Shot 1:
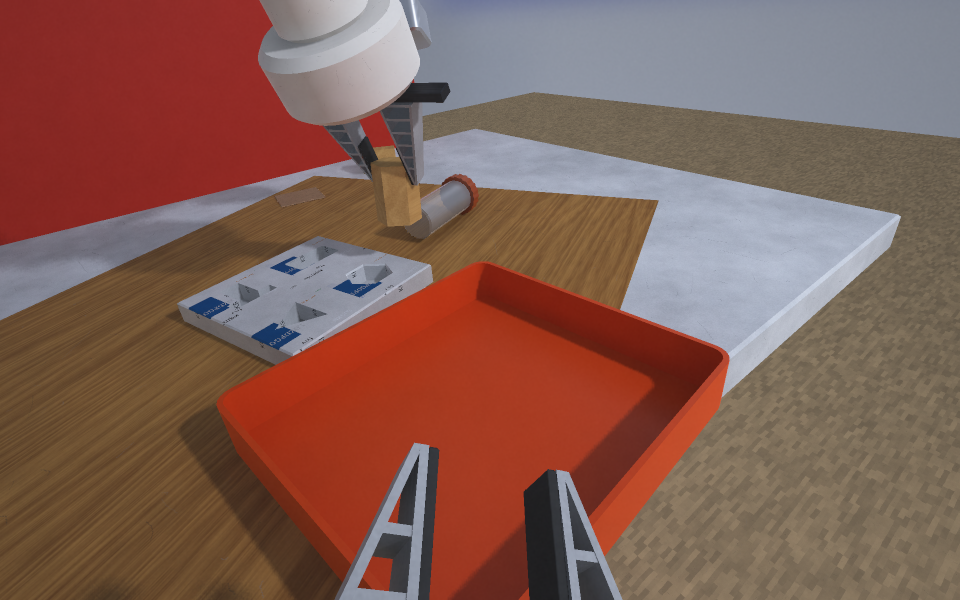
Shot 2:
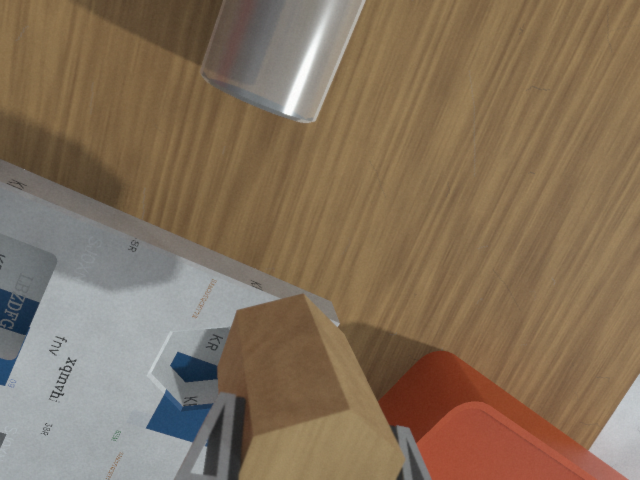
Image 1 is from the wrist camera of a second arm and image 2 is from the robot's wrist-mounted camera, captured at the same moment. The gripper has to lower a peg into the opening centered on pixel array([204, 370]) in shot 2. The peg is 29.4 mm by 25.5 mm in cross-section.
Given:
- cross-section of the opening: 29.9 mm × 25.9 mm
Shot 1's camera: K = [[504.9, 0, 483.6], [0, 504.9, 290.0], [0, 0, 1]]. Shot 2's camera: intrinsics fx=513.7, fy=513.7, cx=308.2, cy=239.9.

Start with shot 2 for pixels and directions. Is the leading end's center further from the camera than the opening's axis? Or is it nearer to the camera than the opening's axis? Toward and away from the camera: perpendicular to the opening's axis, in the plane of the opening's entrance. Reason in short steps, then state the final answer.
Shot 2: leading end at (281, 350), opening at (204, 370)
Shot 1: leading end at (399, 219), opening at (369, 273)
Let g be the gap along the axis, d the offset away from shot 2's camera, and s the offset to the right in shot 2
s ≈ 19.5 mm
In shot 2 it looks -4.5 mm out along the axis: 0.6 g + 0.8 d - 0.08 s = -4.5
In shot 1 it looks 31.8 mm out along the axis: 0.9 g - 0.41 d - 0.16 s = 31.8
Solving: g = 27.7 mm, d = -24.4 mm
=> nearer
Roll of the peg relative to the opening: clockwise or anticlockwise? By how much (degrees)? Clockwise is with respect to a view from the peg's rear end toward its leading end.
anticlockwise, 9°
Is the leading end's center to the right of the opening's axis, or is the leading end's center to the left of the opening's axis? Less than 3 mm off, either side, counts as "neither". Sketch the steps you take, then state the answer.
Leading end at (281, 350), opening at (204, 370)
Gap along the axis ≈ 27.8 mm
Pushed straight in, it lands at (271, 291)
Its miss has a component of 70.1 px to the right
Scale that way ≈ 3.6 px/mm
Offset = 70.1 / 3.6 = 19.5 mm
=> right
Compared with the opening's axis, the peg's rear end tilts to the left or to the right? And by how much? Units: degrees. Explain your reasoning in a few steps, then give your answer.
Leading end at (281, 350)
30 mm back along its center line: (306, 446)
If it were straight, that would be at (299, 451)
The difference has a component of 7.2 px to the right
At about 5.8 px/mm, that's 7.2 / 5.8 = 1.2 mm
Its rear end leans asin(1.2 / 30) = 2° that way, so its leading end points to the left
=> right, 2°
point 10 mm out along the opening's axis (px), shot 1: (366, 259)
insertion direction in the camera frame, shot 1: [0.07, 0.87, 0.50]
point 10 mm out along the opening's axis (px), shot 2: (203, 392)
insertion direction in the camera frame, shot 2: [-0.15, -0.39, 0.91]
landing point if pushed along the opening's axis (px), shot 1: (405, 256)
